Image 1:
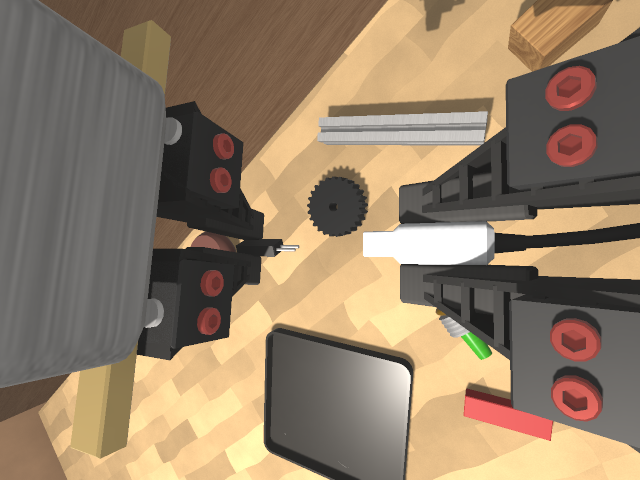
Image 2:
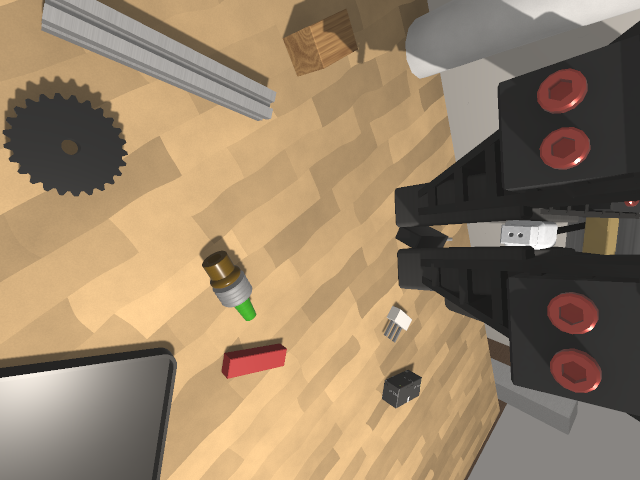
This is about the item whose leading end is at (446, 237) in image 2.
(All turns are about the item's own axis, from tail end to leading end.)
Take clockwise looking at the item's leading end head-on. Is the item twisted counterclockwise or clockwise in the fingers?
counterclockwise

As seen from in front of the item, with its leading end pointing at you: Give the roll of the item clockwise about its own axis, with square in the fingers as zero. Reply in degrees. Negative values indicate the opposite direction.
-29

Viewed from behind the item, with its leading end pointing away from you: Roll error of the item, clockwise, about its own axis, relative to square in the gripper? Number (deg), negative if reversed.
29
